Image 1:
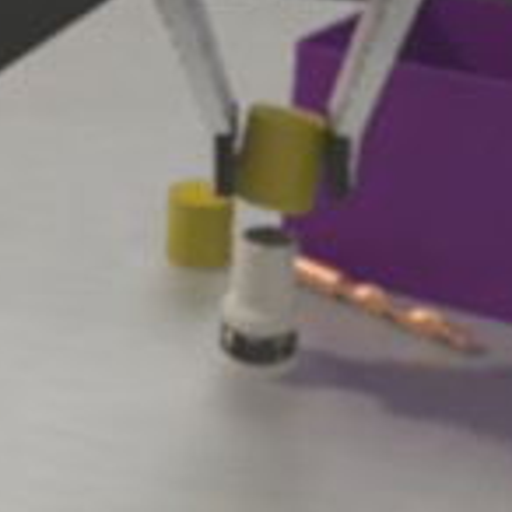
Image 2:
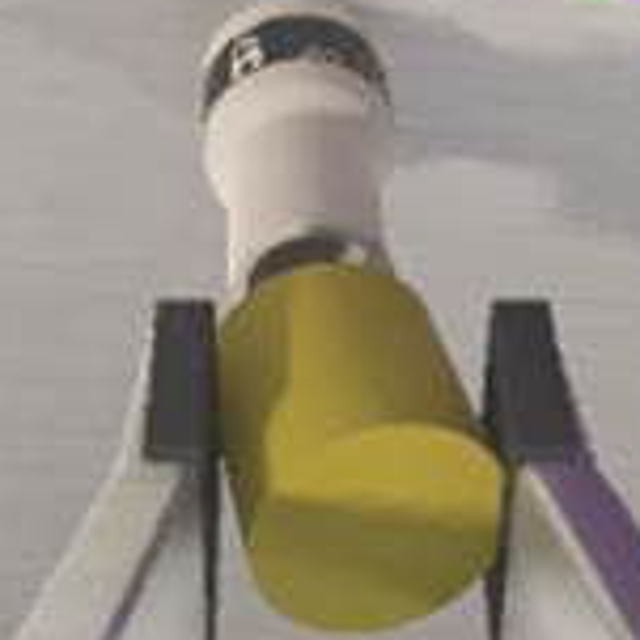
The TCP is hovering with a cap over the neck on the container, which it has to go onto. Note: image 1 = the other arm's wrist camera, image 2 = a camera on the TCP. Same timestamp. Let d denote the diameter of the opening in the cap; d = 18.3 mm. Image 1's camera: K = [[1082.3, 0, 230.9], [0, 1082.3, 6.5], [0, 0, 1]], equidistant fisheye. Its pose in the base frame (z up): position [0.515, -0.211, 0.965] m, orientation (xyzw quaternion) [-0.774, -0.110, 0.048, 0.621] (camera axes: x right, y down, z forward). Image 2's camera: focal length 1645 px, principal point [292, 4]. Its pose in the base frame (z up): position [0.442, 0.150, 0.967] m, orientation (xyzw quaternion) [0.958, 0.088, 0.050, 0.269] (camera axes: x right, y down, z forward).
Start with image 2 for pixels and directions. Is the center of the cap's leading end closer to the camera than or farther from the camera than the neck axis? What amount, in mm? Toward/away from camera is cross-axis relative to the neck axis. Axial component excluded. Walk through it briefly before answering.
Image 2: leading end at [320, 358], neck at [313, 287]
Image 1: leading end at [270, 198], neck at [267, 236]
Let g be the gap along the axis, d the offset away from image 2's camera, and s the offset to the right in image 2
s ≈ 0.1 mm
In image 2 it looks 6.5 mm out along the axis: 0.66 g + 0.75 d = 6.5
In image 1 it looks 10.0 mm out along the axis: 0.91 g - 0.42 d + 0.04 s = 10.0
Solving: g = 10.7 mm, d = -0.7 mm
Answer: 0.7 mm closer
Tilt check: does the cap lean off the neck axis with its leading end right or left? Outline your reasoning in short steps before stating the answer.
Leading end at [320, 358]
20 mm back along its center line: [373, 511]
If it were straight, that would be at [335, 531]
The difference has a component of 39.5 px right
At about 12.21 px/mm, that's 39.5 / 12.21 = 3.2 mm
Its rear end leans asin(3.2 / 20) = 9° that way, so its leading end points left
Answer: left
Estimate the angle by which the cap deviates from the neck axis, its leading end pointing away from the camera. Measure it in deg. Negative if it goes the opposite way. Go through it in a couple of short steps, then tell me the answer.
If it were straight, the cap would be seen about 44° from end-on
It's seen about 40° from end-on
Its rear end leans 44 - 40 = 4° closer to the camera, so its leading end points farther from the camera
Answer: 4
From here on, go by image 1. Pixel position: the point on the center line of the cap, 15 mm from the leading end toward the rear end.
[283, 144]
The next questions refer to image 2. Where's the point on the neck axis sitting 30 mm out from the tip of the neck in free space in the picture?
[334, 531]
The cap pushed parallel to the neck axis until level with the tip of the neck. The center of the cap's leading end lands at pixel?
[313, 281]
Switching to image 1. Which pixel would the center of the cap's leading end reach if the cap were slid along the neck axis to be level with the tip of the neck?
[267, 235]
